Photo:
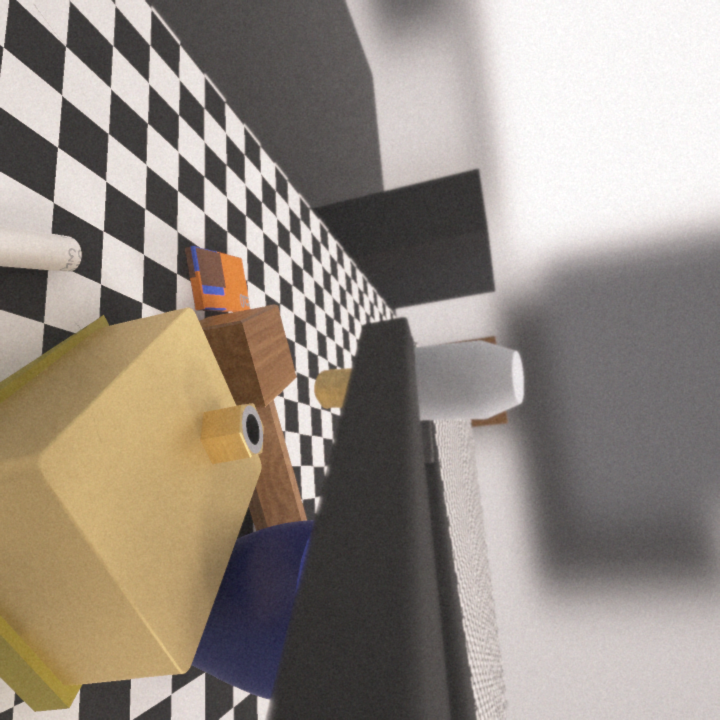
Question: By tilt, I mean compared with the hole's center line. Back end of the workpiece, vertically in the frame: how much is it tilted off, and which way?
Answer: 7°, down
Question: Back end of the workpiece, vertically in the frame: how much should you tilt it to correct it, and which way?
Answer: 7°, up
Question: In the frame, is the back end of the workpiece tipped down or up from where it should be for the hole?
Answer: down
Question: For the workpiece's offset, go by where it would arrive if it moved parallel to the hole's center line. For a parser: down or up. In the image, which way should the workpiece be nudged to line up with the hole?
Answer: down
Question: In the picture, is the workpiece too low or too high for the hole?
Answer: It's too high in the picture.
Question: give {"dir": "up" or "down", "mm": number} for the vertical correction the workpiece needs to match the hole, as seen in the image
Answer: {"dir": "down", "mm": 7}
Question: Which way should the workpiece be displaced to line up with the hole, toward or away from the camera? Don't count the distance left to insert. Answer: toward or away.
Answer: away
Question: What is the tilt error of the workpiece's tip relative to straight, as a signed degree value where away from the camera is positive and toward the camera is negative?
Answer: +19°
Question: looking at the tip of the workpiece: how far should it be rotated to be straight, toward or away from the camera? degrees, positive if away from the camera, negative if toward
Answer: -19°
